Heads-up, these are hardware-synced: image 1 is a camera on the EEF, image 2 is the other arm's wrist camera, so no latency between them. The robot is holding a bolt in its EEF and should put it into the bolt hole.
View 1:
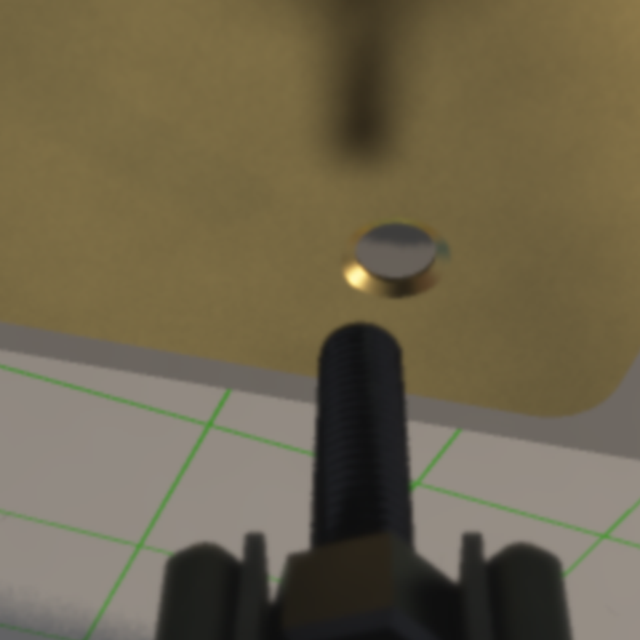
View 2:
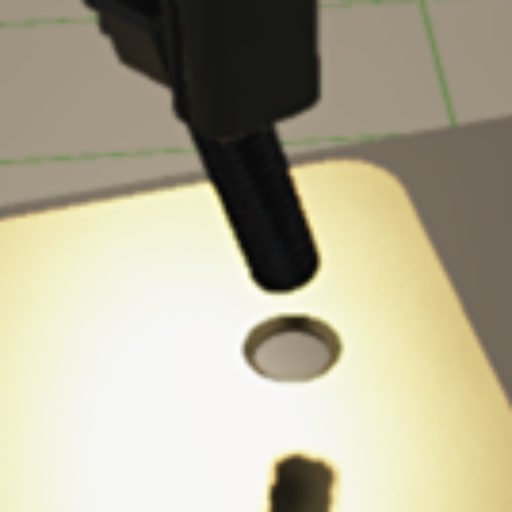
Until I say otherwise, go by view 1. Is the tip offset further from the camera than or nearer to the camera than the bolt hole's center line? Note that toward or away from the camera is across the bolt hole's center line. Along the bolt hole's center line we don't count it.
Nearer

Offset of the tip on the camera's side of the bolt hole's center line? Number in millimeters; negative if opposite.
+3

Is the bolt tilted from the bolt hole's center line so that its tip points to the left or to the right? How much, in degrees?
1° left

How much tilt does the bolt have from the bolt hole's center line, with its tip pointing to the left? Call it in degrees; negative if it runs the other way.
+1

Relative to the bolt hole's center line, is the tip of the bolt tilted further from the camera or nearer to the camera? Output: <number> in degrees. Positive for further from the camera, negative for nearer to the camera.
+14

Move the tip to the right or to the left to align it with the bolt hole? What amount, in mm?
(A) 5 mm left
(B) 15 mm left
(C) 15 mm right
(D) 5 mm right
D

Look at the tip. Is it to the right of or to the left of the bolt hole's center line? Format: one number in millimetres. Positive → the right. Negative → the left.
-5
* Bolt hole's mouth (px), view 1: [395, 259]
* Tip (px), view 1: [360, 355]
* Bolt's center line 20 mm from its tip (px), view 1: [361, 462]
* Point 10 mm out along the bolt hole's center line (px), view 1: [397, 313]
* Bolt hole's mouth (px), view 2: [292, 347]
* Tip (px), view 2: [286, 268]
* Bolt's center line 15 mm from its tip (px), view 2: [256, 189]
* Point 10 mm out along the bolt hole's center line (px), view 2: [290, 295]
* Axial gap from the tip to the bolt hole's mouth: 20 mm
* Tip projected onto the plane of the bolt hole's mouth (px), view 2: [289, 376]
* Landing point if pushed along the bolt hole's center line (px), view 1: [360, 242]
